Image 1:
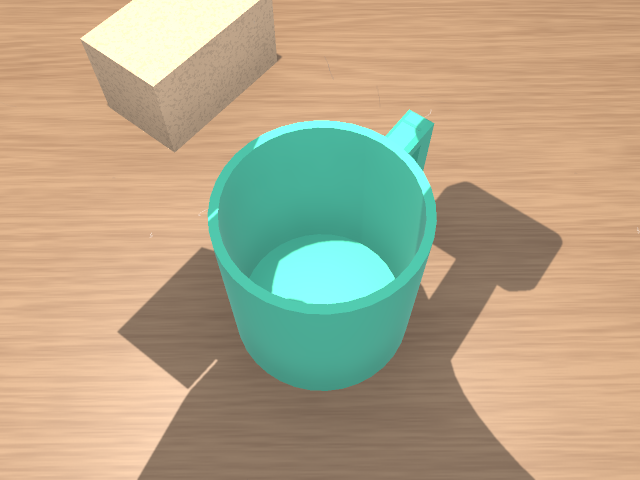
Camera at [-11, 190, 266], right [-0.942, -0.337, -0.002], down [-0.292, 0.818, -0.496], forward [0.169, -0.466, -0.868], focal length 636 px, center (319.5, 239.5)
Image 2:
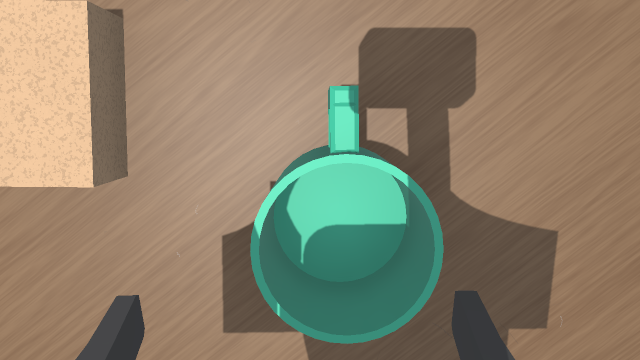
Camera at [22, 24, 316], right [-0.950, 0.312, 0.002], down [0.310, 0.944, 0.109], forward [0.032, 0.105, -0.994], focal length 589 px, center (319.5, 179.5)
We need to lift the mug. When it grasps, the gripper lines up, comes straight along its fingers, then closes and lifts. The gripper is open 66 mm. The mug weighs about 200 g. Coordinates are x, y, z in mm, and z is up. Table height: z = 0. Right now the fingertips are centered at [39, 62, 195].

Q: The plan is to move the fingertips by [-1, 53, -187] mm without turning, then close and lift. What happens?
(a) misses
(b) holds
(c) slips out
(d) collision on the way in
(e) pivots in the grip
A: c
